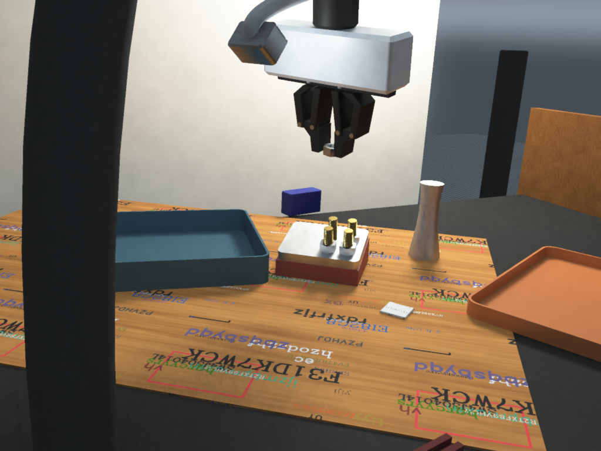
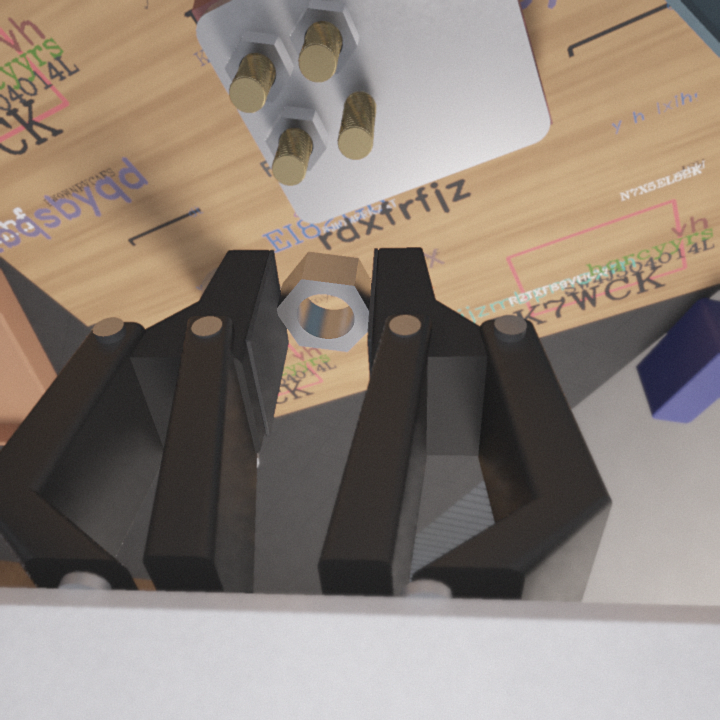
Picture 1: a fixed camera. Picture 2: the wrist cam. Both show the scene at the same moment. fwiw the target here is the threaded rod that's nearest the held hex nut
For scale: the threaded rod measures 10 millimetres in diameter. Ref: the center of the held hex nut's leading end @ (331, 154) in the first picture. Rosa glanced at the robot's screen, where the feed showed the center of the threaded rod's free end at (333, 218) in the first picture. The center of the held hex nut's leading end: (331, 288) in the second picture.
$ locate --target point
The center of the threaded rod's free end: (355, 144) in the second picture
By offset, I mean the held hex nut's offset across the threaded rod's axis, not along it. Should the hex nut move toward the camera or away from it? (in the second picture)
away
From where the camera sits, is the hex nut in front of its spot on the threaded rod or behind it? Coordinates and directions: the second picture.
in front
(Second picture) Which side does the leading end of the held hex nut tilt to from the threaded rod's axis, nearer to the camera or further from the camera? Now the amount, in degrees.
2° nearer
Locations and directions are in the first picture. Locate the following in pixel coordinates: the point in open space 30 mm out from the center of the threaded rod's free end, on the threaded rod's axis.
(333, 192)
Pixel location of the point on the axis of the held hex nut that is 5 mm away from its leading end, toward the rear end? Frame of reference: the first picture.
(332, 149)
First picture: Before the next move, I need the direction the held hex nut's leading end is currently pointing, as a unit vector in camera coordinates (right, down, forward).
[-0.05, 0.89, 0.46]
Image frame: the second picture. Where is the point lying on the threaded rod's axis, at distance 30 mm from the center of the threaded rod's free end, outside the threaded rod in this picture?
(347, 199)
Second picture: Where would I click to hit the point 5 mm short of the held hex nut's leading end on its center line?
(327, 304)
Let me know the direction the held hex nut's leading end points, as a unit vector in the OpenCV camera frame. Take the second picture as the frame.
[0.09, -0.70, 0.71]
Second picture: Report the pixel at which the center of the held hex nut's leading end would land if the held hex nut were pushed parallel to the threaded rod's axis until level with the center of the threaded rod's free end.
(355, 125)
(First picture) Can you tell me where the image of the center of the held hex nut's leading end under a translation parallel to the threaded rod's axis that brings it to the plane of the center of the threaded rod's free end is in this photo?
(330, 219)
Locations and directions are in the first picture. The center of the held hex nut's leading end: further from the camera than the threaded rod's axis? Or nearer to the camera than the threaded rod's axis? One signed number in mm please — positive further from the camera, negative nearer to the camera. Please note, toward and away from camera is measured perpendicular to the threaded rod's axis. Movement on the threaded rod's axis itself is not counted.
-4.2
